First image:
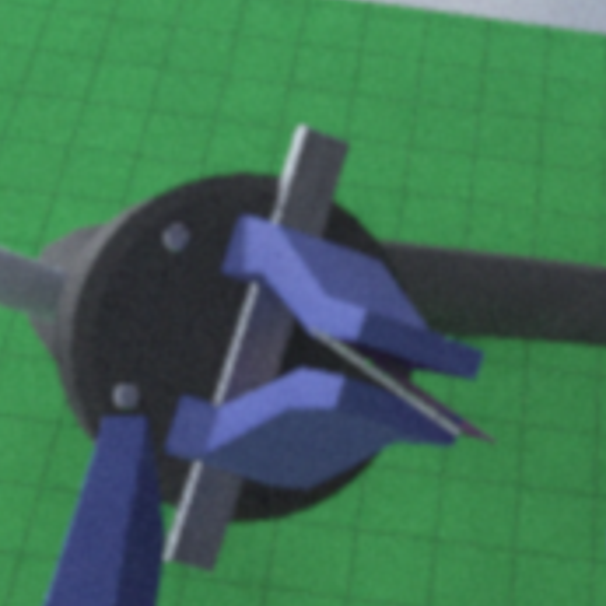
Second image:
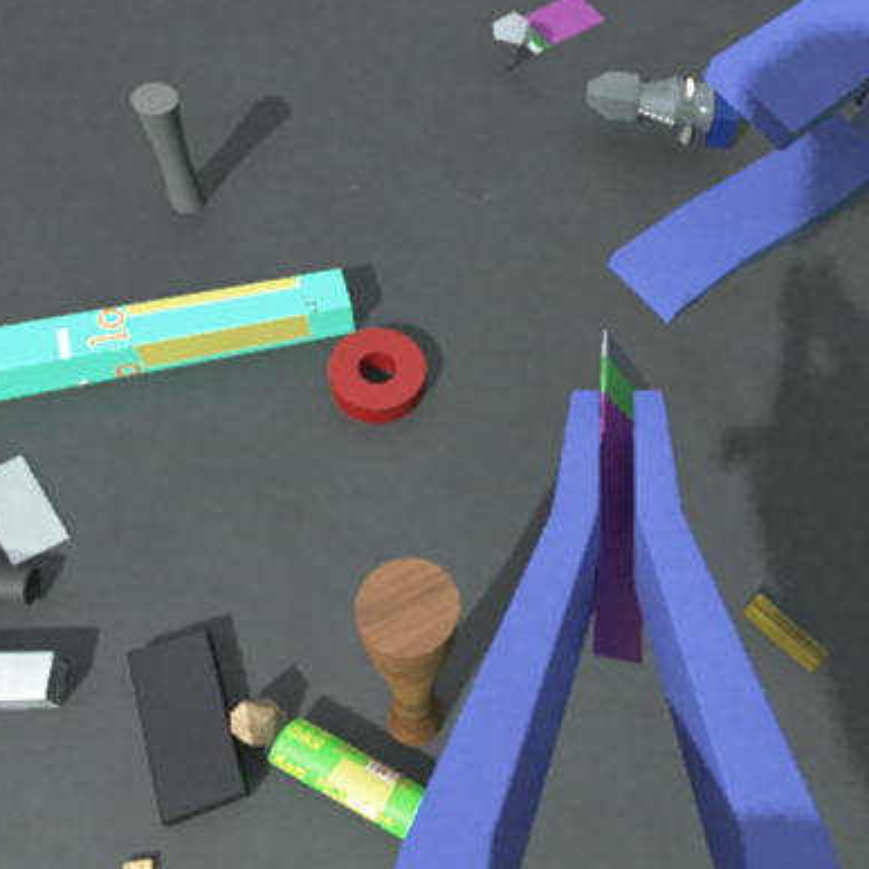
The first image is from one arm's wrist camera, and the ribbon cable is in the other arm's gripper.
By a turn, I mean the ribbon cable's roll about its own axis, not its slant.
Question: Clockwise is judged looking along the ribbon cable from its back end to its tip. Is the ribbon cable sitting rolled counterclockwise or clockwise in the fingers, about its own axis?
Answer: counterclockwise

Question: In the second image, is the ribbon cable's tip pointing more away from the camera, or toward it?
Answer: away

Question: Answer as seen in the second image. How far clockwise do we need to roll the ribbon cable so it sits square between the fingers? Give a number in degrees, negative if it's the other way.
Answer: 18

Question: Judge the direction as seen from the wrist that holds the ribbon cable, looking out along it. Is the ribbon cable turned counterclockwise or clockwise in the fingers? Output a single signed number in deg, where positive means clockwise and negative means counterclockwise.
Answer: -18
